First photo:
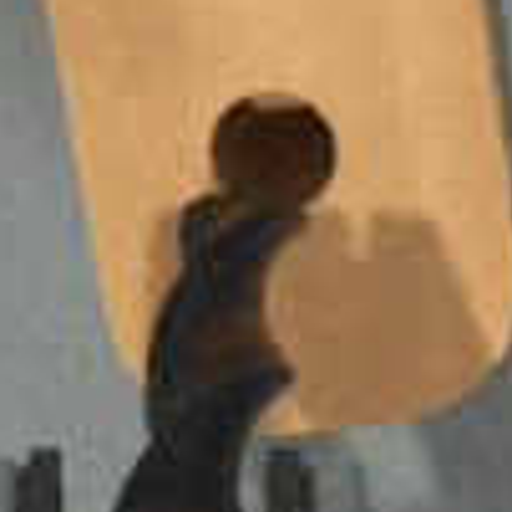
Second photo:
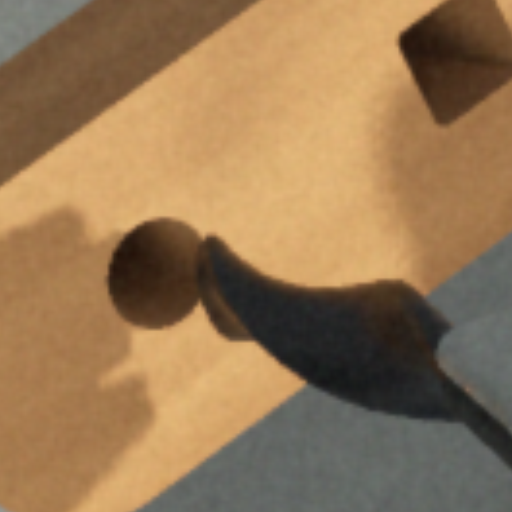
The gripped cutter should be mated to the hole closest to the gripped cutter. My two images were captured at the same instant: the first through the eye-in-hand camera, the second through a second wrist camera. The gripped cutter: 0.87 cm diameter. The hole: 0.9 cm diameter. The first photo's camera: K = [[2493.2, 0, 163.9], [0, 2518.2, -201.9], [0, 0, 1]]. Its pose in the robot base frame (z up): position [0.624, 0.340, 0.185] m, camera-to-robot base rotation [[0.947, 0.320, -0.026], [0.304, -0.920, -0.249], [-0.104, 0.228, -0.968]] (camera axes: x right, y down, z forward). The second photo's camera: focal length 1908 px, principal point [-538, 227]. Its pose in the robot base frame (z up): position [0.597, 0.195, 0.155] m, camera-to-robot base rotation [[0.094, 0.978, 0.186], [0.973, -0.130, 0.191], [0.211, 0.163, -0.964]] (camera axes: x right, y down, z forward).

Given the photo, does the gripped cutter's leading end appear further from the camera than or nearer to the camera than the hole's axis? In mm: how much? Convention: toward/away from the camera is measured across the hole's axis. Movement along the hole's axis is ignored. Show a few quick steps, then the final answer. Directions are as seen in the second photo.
The second photo: leading end at [223, 288], hole at [159, 273]
The first photo: leading end at [244, 218], hole at [273, 152]
Let g be the gap along the axis, d the offset away from the second photo's camera, and s the offset downward in the second photo
s ≈ -0.4 mm
In the second photo it looks 4.5 mm out along the axis: 0.56 g + 0.83 d = 4.5
In the first photo it looks 4.5 mm out along the axis: 0.37 g - 0.78 d + 0.51 s = 4.5
Solving: g = 10.0 mm, d = -1.3 mm
=> nearer, 1.3 mm

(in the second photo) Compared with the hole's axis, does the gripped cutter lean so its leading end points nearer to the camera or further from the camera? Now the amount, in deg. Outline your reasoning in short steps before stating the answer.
If it were straight, the gripped cutter would be seen about 36° from end-on
It's seen about 36° from end-on
Its rear end leans 36 - 36 = 0°
=> 0°
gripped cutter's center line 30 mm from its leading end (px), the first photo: [208, 441]
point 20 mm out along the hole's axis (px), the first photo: [253, 271]
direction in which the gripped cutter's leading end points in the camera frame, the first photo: [0.10, -0.24, 0.97]
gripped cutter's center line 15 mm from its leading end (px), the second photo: [357, 335]
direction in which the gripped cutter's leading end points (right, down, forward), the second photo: [-0.21, -0.17, 0.96]
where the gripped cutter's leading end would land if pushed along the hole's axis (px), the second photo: [146, 263]
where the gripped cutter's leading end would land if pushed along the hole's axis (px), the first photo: [255, 161]
